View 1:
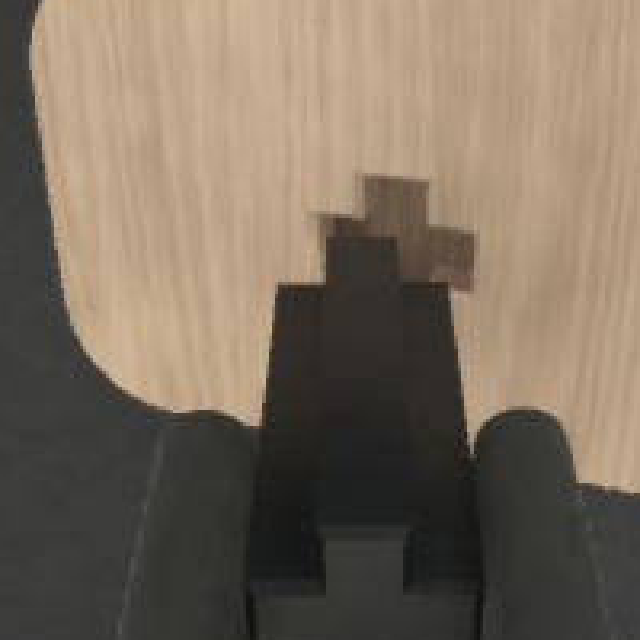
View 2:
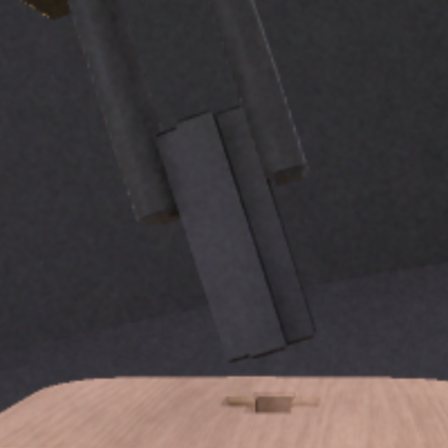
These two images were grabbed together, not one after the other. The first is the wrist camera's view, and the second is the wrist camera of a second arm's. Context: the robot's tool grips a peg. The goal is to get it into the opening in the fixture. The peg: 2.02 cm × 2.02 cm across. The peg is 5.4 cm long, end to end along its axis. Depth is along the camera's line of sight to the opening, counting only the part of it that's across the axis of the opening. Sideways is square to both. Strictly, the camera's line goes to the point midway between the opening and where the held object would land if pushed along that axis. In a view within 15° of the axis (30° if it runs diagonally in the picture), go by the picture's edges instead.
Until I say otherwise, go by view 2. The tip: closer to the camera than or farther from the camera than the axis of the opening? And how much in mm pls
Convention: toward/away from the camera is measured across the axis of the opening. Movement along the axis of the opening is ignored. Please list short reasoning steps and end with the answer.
View 2: tip at (273, 348), opening at (271, 401)
View 1: tip at (362, 308), opening at (392, 256)
Let g be the gap along the axis, d the offset away from view 2's camera, and s the offset to the right in view 2
s ≈ 0.6 mm
In view 2 it looks 12.0 mm out along the axis: 0.98 g + 0.21 d = 12.0
In view 1 it looks 7.3 mm out along the axis: 0.5 g + 0.72 d + 0.48 s = 7.3
Solving: g = 11.9 mm, d = 1.5 mm
Answer: farther, 1.5 mm
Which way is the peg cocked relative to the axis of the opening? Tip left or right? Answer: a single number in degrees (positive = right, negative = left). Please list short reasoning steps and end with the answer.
Tip at (273, 348)
50 mm back along its center line: (206, 137)
If it were straight, that would be at (272, 125)
The difference has a component of 66.6 px left
At about 4.57 px/mm, that's 66.6 / 4.57 = 14.6 mm
Its tail end leans asin(14.6 / 50) = 17° that way, so its tip points right
Answer: 17
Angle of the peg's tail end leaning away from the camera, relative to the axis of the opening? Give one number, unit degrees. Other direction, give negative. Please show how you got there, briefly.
If it were straight, the peg would be seen about 81° from end-on
It's seen about 84° from end-on
Its tail end leans 84 - 81 = 3° farther from the camera, so its tip points closer to the camera
Answer: 3
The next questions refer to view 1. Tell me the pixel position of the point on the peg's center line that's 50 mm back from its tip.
(364, 589)
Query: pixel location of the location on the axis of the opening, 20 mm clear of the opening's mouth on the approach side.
(346, 328)
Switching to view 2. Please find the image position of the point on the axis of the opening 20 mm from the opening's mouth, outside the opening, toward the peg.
(270, 313)
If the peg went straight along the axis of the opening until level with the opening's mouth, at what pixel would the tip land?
(274, 400)
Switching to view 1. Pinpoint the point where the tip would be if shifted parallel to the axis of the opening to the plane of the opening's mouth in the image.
(389, 266)
